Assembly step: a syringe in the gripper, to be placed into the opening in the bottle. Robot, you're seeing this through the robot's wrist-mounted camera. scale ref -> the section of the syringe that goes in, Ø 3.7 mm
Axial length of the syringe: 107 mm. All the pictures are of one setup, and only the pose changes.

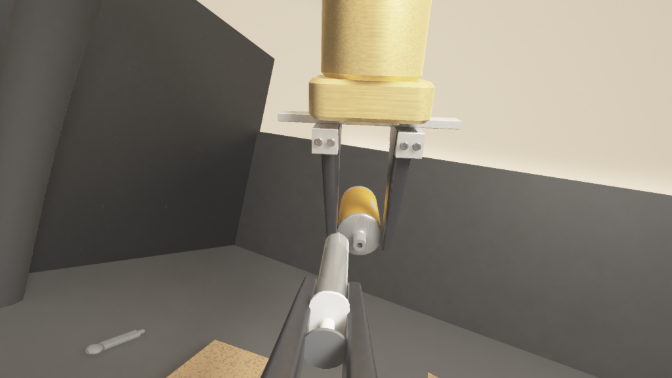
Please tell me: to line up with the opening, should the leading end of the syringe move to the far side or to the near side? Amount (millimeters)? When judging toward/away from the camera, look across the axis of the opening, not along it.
11.5 mm to the far side
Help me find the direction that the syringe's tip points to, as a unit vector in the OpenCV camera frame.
[0.06, -0.31, 0.95]

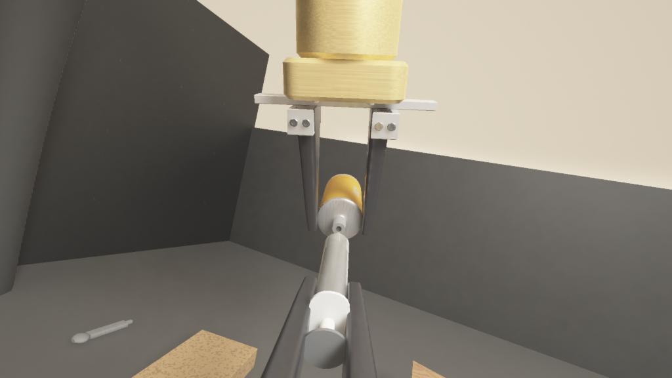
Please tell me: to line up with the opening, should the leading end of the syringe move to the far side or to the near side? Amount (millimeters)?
0.0 mm
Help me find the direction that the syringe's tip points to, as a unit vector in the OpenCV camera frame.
[0.06, -0.31, 0.95]

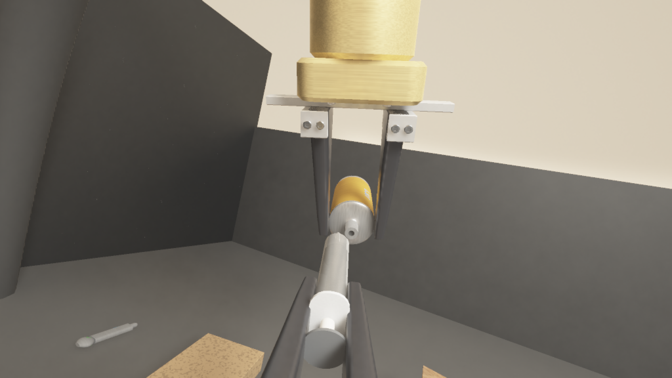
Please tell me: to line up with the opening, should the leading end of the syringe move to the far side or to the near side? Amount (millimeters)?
0.1 mm to the far side
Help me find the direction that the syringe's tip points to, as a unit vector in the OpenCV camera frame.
[0.06, -0.31, 0.95]

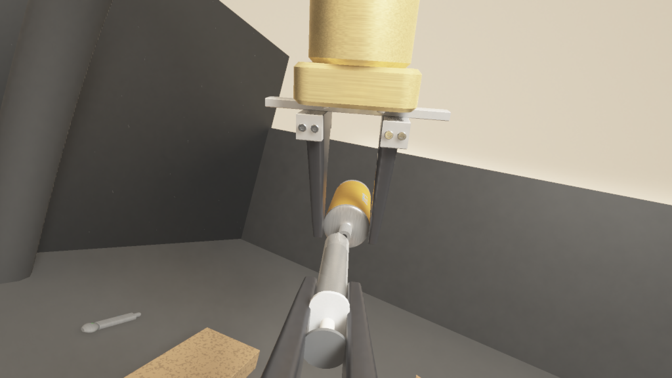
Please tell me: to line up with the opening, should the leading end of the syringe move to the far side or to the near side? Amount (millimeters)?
2.8 mm to the far side
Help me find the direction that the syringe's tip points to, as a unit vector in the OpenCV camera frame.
[0.06, -0.31, 0.95]
